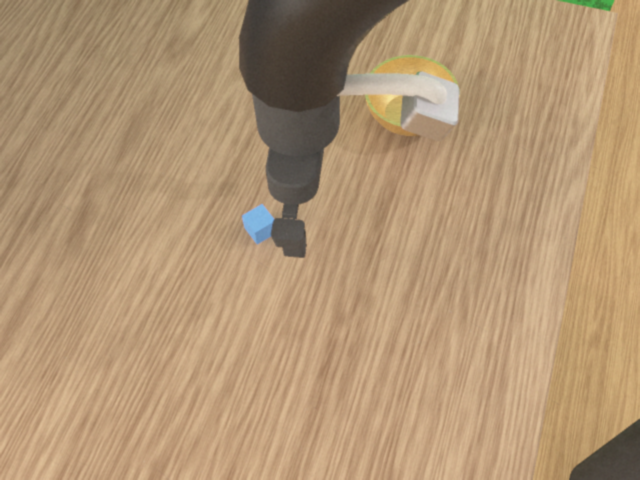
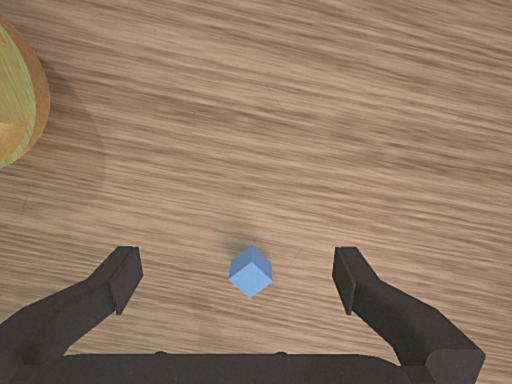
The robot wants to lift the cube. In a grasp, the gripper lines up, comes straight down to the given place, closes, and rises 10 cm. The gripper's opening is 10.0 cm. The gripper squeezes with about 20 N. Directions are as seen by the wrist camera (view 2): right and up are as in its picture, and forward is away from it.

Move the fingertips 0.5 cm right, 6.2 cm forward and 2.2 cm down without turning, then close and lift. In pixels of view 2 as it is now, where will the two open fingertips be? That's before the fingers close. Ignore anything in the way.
(182, 269) and (317, 270)

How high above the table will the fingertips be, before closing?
0.9 cm

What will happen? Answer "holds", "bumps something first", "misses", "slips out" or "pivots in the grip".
holds

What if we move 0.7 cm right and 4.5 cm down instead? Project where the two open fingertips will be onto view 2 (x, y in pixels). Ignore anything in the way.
(154, 347) and (345, 347)

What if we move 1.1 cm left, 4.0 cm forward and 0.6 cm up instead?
(148, 237) and (300, 237)
